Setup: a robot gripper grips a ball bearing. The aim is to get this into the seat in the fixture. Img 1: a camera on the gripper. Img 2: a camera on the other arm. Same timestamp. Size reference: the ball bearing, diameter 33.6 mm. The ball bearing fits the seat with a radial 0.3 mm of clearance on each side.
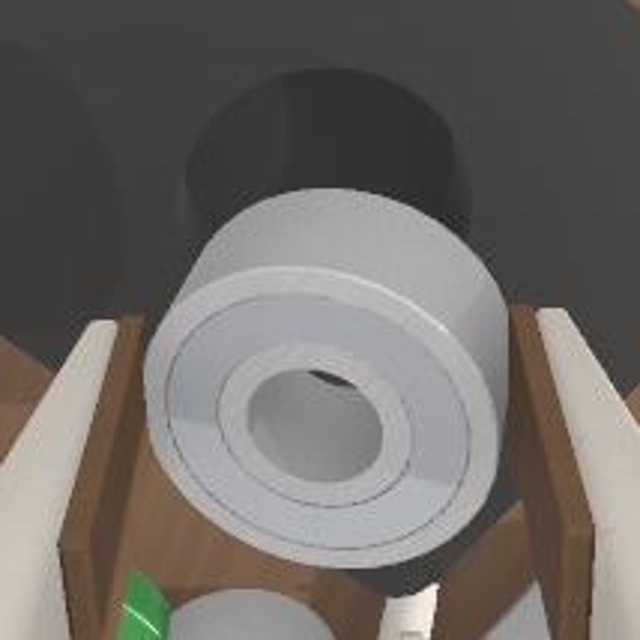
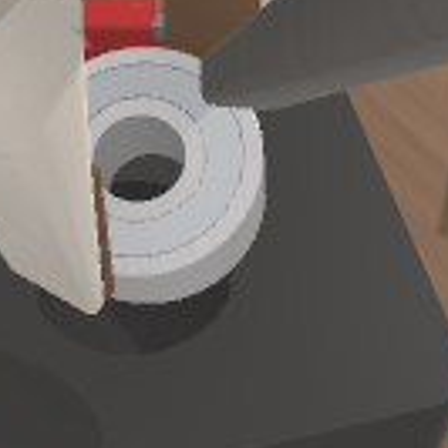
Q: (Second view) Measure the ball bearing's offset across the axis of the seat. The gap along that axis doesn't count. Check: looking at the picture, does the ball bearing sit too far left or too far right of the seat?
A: Too far right
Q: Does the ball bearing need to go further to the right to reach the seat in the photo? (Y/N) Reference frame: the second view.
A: N
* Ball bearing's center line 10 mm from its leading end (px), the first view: [324, 396]
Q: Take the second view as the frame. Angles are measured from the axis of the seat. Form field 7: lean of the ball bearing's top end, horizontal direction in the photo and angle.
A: Left, 5.5°
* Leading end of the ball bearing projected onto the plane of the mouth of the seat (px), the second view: [155, 273]
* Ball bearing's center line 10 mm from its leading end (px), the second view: [142, 169]
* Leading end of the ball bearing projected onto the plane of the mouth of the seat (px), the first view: [332, 241]
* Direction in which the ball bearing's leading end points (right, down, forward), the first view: [0.21, -0.40, 0.89]
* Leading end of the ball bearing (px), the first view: [346, 335]
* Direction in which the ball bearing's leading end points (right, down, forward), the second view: [0.13, 0.25, 0.96]
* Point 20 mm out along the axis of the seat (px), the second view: [125, 192]
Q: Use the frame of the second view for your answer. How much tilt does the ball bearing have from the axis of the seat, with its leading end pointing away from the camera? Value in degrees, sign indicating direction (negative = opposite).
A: 15.6
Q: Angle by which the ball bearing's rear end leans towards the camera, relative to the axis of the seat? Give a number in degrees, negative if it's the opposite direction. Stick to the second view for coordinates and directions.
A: 15.6
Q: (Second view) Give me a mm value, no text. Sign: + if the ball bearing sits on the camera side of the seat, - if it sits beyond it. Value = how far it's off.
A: 2.1
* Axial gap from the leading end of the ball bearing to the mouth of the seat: 22.0 mm
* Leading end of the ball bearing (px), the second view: [150, 194]
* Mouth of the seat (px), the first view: [326, 207]
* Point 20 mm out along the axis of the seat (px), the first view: [337, 288]
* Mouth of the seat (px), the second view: [131, 264]
